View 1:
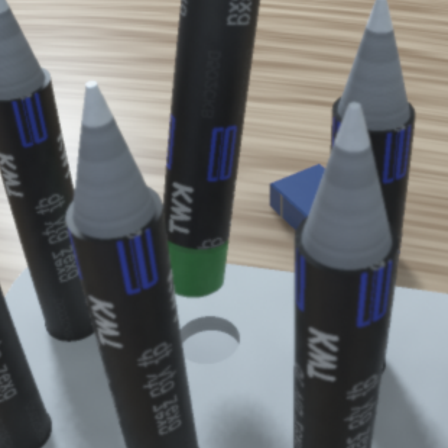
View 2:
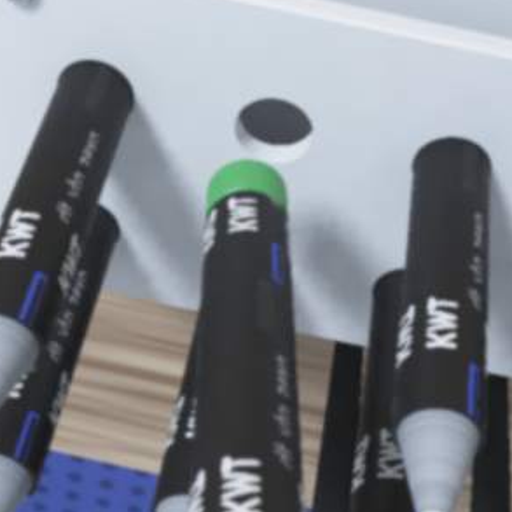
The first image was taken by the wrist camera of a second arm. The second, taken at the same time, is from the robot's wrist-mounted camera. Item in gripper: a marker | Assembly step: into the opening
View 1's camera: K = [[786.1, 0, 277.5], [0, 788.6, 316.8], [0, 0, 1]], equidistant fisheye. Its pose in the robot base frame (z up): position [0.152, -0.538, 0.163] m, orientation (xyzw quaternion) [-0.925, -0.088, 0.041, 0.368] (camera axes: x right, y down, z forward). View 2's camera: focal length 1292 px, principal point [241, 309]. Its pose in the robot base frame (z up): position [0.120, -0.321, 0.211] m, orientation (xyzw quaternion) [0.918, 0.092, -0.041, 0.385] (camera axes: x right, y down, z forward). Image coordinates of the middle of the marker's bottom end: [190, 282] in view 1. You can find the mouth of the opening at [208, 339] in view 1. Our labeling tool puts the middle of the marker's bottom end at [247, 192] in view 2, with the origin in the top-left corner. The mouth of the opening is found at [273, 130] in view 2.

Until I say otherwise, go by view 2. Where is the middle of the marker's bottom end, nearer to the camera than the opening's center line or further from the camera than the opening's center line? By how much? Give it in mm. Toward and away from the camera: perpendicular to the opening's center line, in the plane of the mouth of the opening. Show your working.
View 2: leading end at [247, 192], opening at [273, 130]
View 1: leading end at [190, 282], opening at [208, 339]
Let g be the gap along the axis, d the offset away from view 2's camera, and s the offset to the right in view 2
s ≈ -1.9 mm
In view 2 it looks 9.5 mm out along the axis: 0.61 g + 0.79 d + 0.01 s = 9.5
In view 1 it looks 10.3 mm out along the axis: 0.67 g - 0.69 d - 0.26 s = 10.3
Solving: g = 15.1 mm, d = 0.4 mm
So: Further, 0.4 mm

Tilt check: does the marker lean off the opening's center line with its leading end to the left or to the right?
Left

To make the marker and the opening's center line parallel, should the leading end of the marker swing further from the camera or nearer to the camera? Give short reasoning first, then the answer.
Leading end at [247, 192]
50 mm back along its center line: [246, 399]
If it were straight, that would be at [186, 461]
The difference has a component of 62.1 px nearer to the camera
At about 5.47 px/mm, that's 62.1 / 5.47 = 11.4 mm
Its rear end leans asin(11.4 / 50) = 13° that way, so its leading end points further from the camera
So: Nearer
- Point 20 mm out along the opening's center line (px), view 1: [199, 261]
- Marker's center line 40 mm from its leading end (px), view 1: [213, 64]
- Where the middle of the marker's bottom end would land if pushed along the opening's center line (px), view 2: [261, 130]
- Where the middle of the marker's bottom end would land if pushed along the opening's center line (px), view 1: [197, 339]
